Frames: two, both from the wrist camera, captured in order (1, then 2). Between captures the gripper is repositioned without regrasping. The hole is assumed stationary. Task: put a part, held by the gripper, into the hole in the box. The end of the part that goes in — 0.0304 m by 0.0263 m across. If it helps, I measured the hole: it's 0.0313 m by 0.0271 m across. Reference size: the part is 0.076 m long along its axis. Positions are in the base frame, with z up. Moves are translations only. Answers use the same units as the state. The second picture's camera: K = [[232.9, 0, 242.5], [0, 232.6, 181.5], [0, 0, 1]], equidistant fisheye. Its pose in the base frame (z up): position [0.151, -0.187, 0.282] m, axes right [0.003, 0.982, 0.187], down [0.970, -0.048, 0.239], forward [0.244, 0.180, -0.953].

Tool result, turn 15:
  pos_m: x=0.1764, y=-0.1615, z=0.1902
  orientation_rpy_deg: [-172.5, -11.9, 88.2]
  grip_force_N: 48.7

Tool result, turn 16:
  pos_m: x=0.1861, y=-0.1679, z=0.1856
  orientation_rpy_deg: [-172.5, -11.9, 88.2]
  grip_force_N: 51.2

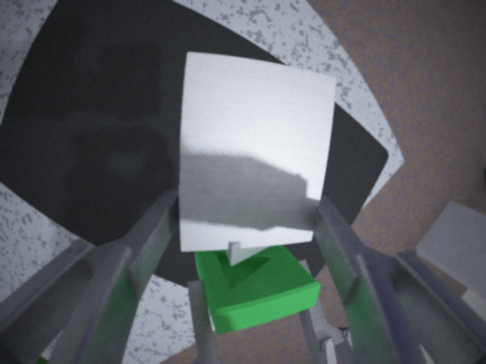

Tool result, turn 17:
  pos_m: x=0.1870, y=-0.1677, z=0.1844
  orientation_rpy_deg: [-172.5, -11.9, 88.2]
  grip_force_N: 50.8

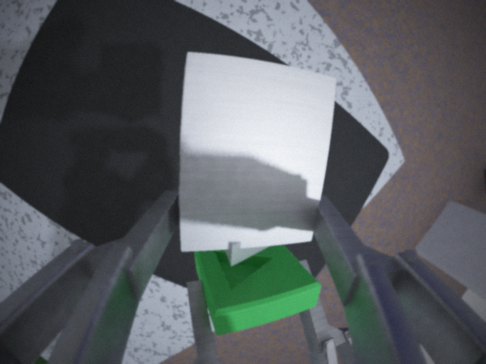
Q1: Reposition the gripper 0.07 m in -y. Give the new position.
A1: x=0.1870, y=-0.2377, z=0.1844
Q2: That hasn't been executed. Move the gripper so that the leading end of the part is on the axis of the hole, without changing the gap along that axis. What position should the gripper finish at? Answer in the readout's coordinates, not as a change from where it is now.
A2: x=0.1869, y=-0.1683, z=0.1821
